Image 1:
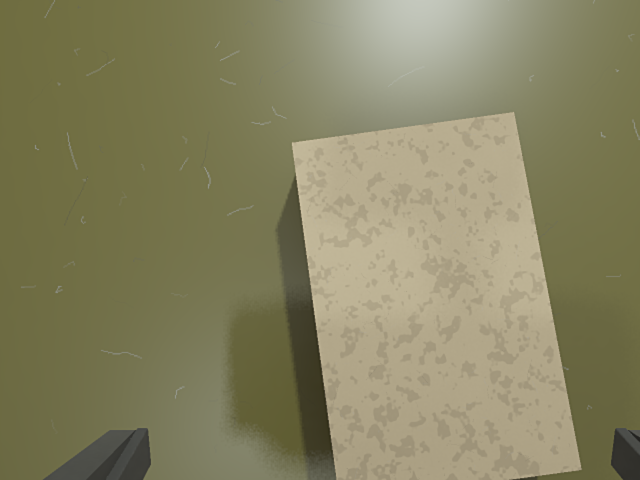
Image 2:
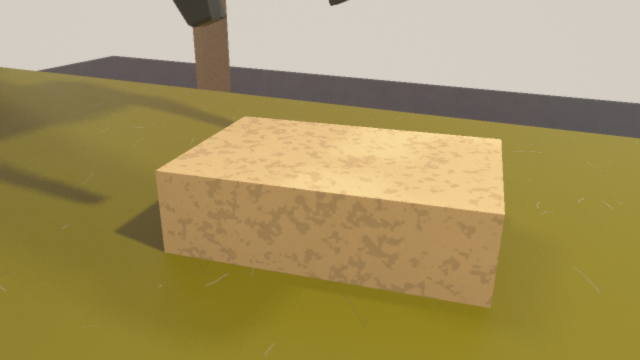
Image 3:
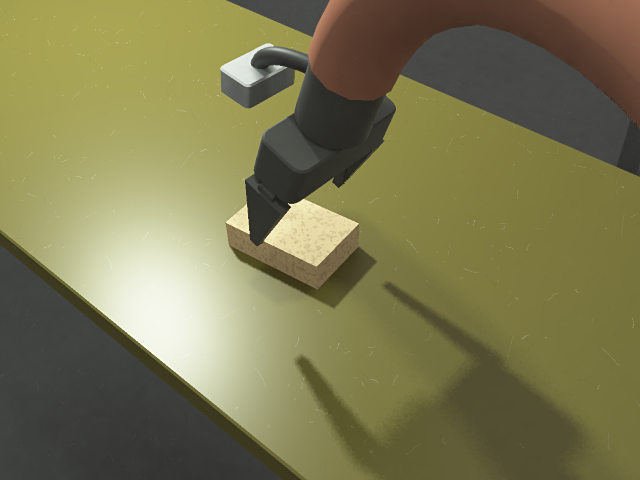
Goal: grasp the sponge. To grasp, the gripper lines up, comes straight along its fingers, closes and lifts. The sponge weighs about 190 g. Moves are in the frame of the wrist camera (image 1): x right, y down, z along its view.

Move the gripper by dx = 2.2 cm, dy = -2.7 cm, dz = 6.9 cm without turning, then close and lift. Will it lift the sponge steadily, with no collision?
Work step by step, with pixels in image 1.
Open fingertips: (279, 288) and (566, 287)
Their height above the table: 1.1 cm
Way in: clear.
The fingers overlap it by 2.2 cm from their tips.
Width at the pads: 7.2 cm
Once gripped, the pads press on it about 5° from head-on.
Weight: about 190 g
Center of mass: (422, 300)
The pads can hold that.
Answer: Yes.

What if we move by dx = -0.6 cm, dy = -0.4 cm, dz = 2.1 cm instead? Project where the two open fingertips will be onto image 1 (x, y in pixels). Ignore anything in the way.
(154, 397) and (542, 397)

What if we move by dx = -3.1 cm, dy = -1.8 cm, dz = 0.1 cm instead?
(9, 359) and (463, 358)

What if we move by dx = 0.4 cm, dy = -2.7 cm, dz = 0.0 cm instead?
(171, 318) and (632, 317)
